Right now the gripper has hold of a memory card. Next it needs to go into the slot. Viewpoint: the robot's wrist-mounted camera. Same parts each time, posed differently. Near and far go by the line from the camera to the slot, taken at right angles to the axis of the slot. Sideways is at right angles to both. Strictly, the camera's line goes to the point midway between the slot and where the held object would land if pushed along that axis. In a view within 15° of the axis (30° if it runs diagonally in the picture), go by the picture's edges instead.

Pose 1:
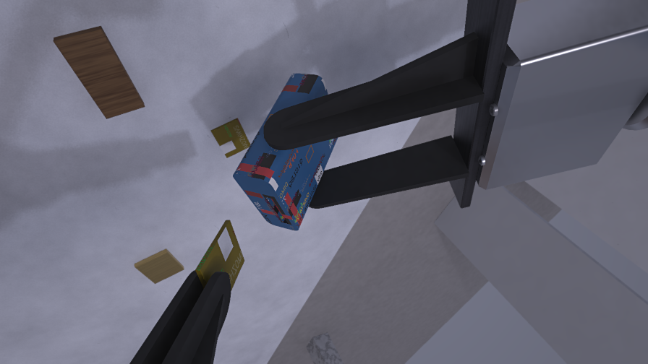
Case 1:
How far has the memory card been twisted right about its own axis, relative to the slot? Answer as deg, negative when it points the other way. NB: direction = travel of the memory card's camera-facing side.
-4
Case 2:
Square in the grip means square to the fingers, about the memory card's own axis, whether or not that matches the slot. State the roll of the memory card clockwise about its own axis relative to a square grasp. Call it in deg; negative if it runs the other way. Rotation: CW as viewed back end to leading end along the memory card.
-11

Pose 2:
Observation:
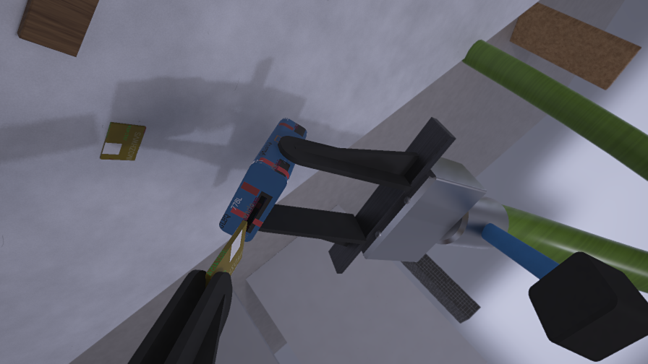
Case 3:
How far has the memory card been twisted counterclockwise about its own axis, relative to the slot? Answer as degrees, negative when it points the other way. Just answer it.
16
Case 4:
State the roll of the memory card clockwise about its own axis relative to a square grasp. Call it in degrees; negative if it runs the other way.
14

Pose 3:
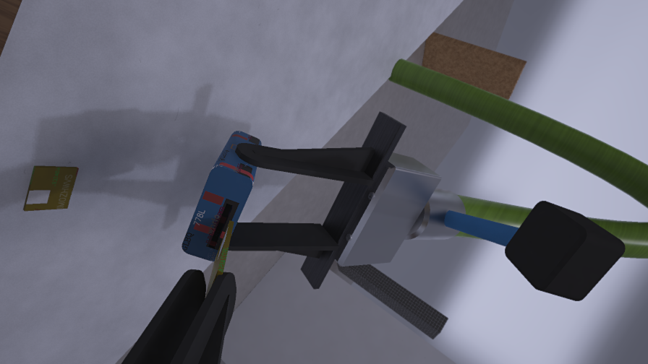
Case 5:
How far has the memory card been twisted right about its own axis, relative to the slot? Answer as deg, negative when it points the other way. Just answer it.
-3
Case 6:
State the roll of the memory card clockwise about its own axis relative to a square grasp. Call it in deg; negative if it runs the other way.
23

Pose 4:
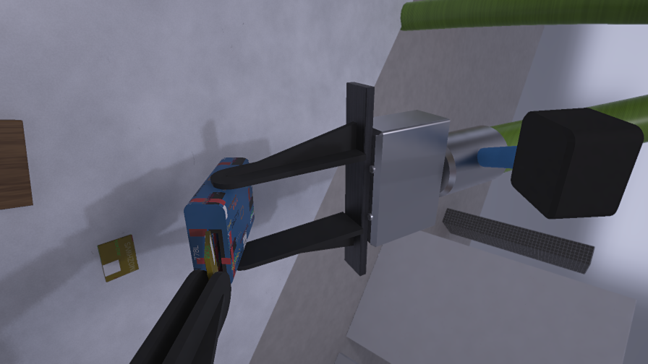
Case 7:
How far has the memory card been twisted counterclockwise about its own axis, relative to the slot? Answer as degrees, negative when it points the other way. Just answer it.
5
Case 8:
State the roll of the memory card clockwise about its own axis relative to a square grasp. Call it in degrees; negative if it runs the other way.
-9

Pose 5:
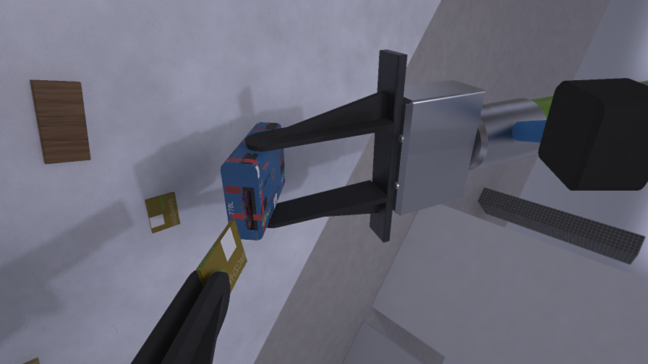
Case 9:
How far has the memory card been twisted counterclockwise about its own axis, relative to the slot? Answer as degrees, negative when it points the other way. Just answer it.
8
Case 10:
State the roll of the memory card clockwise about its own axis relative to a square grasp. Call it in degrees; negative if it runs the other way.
-8

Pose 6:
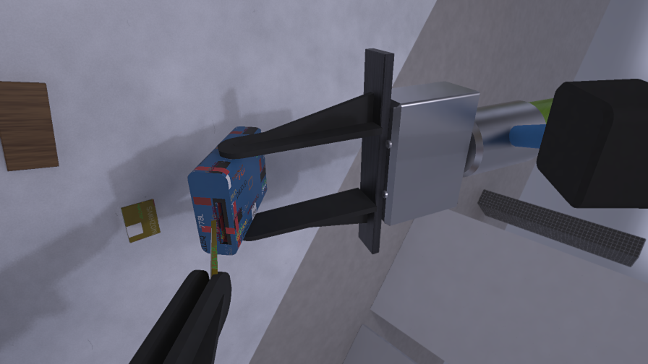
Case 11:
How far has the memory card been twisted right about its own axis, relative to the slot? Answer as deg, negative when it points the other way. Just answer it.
9
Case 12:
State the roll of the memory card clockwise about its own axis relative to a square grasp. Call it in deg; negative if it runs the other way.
9

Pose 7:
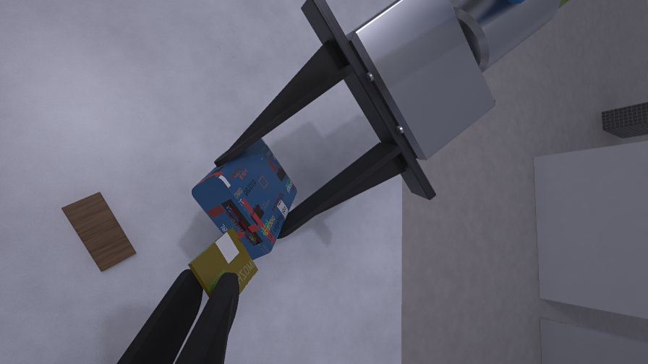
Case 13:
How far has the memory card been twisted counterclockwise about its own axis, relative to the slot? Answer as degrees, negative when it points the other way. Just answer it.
-1
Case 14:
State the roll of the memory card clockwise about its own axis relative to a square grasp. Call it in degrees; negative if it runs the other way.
-31
